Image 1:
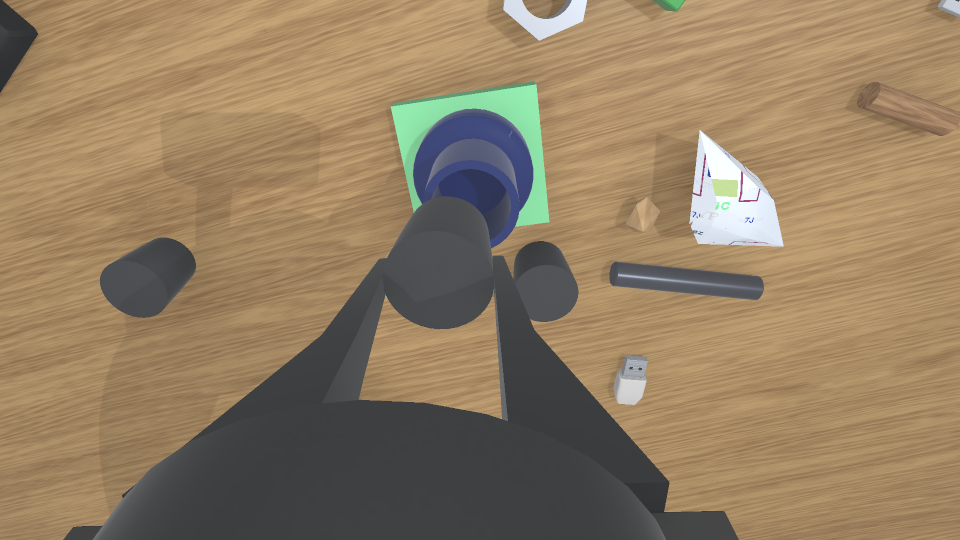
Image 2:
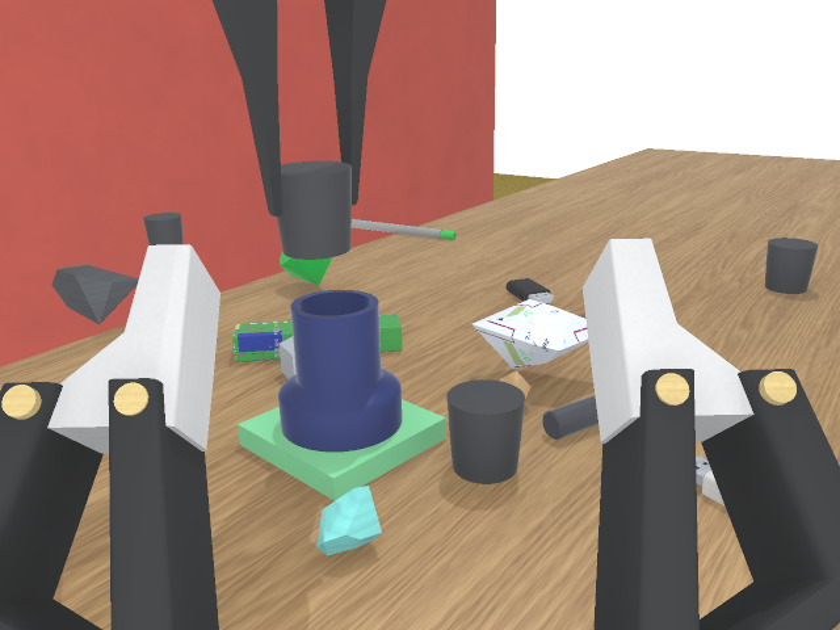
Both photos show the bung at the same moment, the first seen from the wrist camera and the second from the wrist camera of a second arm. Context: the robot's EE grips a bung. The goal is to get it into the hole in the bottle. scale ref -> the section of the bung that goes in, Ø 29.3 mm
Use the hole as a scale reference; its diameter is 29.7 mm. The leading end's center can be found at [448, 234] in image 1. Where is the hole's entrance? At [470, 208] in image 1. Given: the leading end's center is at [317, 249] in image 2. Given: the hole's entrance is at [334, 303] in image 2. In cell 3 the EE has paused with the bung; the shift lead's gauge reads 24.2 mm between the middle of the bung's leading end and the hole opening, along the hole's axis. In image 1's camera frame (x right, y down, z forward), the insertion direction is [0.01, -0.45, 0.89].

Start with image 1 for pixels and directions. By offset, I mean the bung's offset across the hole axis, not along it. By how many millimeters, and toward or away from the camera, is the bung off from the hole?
1.3 mm away from the camera.
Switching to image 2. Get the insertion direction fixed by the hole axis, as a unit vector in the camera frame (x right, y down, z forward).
[0.02, 0.94, 0.34]
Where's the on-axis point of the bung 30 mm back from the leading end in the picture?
[311, 173]
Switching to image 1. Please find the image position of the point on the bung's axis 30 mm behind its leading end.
[438, 278]
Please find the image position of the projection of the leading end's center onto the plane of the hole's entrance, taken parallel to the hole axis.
[452, 209]
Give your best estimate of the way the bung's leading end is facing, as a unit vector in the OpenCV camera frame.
[0.03, -0.47, 0.88]
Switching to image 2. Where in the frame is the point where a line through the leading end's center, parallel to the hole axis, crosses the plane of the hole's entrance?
[321, 307]
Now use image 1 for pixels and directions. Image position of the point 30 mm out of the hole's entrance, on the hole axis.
[468, 240]
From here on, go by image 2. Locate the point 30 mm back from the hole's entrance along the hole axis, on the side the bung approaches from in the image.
[330, 232]
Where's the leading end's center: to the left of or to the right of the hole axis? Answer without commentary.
left
